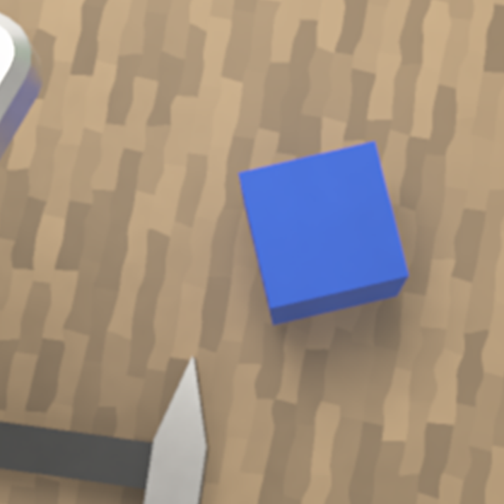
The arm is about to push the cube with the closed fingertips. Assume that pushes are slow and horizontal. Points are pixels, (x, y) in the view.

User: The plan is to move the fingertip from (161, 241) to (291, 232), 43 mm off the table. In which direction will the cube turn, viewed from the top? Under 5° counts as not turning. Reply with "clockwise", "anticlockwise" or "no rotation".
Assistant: no rotation
